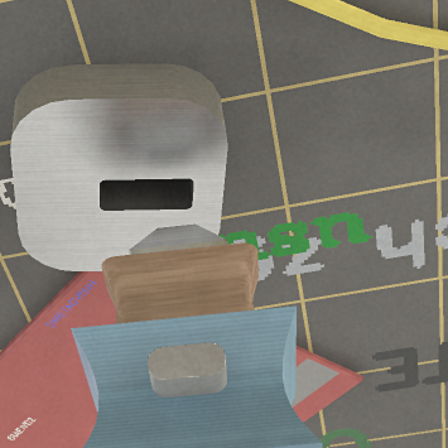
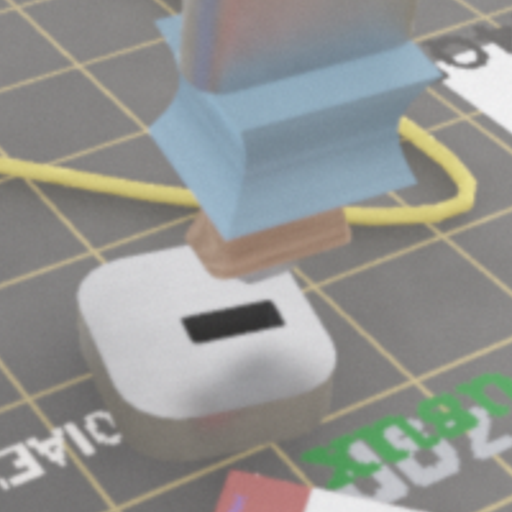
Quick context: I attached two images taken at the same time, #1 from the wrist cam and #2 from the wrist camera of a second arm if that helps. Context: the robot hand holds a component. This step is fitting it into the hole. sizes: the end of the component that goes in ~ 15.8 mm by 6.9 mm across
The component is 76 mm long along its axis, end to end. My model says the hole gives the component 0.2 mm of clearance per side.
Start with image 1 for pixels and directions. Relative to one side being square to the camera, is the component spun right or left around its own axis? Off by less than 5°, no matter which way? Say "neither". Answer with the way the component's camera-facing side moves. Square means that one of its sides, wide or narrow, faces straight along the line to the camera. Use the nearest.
neither
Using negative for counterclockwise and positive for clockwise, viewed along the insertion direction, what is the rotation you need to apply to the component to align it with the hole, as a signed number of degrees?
+8°
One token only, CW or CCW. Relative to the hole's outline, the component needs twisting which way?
CW
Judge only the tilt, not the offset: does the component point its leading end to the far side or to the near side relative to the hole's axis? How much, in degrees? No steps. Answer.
7° to the near side
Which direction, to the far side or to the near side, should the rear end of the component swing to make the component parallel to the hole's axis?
Near side
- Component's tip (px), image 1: (177, 231)
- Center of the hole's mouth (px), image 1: (146, 194)
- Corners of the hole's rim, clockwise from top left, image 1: (99, 180), (194, 178), (192, 209), (99, 210)
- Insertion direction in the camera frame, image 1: [-0.02, -0.64, 0.77]
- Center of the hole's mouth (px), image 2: (233, 321)
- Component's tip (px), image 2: (262, 273)
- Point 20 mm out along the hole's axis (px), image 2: (238, 222)
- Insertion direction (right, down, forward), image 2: [0.02, 0.74, 0.67]
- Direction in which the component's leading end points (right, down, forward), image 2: [-0.02, 0.66, 0.75]
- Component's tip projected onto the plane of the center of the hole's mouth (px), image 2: (259, 315)
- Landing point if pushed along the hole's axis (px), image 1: (173, 194)
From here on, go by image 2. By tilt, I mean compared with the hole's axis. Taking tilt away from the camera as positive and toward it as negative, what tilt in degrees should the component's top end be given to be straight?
+6°
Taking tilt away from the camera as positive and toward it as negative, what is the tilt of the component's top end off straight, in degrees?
-6°
